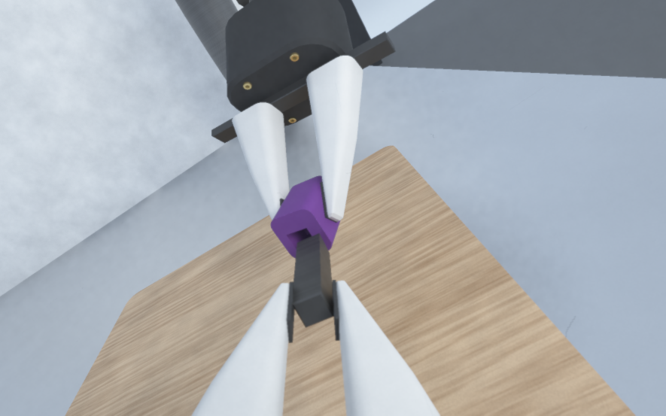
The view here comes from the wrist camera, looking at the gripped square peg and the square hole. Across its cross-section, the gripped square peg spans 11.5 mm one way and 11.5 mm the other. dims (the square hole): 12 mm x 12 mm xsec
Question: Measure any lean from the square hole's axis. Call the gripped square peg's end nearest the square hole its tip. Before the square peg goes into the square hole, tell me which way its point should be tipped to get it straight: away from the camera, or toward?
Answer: Toward
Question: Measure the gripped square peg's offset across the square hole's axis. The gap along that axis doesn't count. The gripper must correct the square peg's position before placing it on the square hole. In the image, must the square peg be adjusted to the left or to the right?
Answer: To the left
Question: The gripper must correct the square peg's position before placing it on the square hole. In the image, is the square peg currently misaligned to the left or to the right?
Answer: To the right
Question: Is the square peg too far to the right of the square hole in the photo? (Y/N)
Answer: Y
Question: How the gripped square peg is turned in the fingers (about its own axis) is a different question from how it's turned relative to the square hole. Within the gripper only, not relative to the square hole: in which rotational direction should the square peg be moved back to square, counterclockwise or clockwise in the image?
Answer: Clockwise
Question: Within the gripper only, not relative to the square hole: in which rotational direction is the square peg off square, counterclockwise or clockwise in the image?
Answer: Counterclockwise
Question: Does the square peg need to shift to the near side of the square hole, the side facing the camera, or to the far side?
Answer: far
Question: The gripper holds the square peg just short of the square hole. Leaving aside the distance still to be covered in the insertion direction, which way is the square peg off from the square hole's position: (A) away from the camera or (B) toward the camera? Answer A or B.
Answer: B
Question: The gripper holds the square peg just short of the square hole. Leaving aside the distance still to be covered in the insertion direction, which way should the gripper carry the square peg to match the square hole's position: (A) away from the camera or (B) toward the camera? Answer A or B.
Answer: A
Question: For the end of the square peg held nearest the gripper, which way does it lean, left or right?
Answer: right
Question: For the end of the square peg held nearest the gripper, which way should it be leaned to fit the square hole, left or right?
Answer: left
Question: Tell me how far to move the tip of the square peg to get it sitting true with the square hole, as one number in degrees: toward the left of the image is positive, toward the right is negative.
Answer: -9.4°
